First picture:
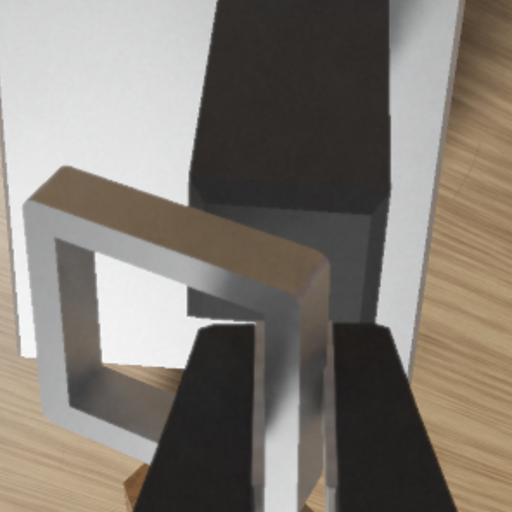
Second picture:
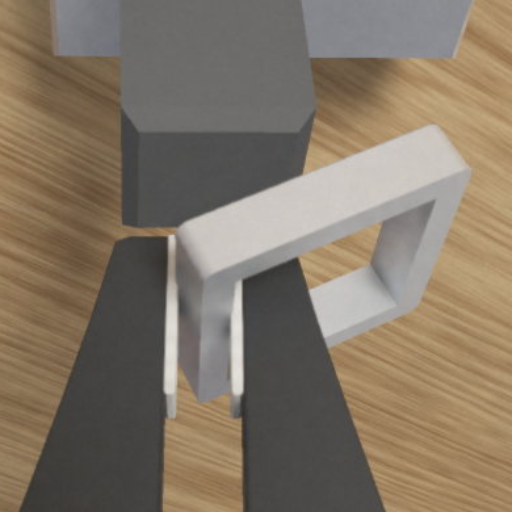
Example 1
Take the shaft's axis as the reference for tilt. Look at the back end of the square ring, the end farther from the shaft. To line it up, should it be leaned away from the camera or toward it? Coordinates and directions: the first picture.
Away

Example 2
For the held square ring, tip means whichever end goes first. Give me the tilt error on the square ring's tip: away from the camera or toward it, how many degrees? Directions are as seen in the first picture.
Away from the camera, 2°

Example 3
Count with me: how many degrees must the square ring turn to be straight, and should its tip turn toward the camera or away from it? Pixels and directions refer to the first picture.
2 degrees, toward the camera.

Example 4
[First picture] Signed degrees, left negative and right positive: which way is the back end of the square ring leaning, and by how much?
-24°

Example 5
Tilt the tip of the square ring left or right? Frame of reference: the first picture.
Left

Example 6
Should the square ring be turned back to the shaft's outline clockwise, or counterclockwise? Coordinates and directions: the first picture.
clockwise

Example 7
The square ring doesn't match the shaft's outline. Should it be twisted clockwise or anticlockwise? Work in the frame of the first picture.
clockwise

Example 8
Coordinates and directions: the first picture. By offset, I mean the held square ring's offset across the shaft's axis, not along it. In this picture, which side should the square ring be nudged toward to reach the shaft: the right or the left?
It should be nudged toward the right.

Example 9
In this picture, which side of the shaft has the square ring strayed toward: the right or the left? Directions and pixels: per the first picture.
It has strayed toward the left.
